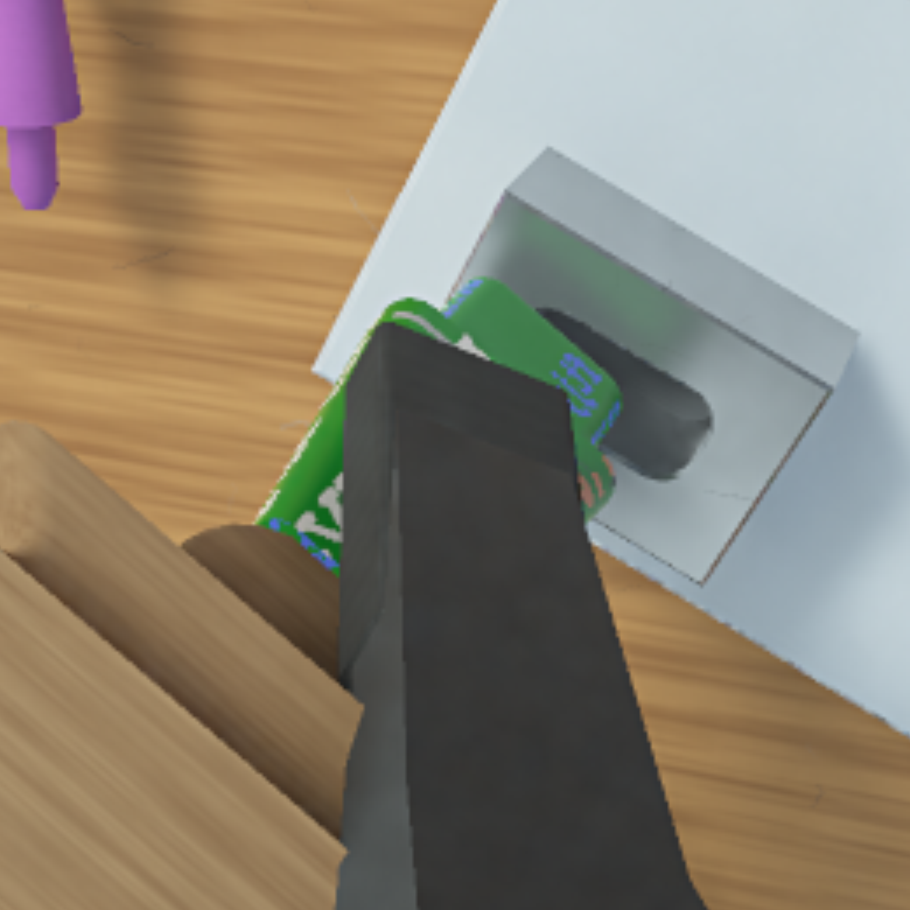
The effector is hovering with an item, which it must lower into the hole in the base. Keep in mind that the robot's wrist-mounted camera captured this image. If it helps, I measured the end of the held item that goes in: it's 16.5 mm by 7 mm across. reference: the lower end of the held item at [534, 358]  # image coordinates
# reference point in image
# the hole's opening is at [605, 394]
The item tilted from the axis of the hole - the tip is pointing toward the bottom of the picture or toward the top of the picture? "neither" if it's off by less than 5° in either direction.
neither
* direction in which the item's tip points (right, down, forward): [0.35, -0.44, 0.83]
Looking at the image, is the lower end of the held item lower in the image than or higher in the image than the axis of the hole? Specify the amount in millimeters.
higher, 4.5 mm
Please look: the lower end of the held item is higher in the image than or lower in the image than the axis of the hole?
higher
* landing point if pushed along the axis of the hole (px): [550, 337]
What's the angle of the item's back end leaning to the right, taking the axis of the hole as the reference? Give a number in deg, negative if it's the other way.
-1
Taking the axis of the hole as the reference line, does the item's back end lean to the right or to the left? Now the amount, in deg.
left, 1°
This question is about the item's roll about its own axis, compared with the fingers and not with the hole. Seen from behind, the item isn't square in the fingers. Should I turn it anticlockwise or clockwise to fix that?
anticlockwise
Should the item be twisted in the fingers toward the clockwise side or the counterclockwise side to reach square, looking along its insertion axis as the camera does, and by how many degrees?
the counterclockwise side, 11 degrees
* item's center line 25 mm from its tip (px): [433, 483]
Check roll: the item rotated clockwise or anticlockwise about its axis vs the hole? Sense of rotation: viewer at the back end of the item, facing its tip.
clockwise
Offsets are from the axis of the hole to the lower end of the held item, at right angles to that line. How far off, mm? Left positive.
4.9 mm
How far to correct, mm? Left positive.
-4.9 mm
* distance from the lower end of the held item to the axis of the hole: 6.7 mm
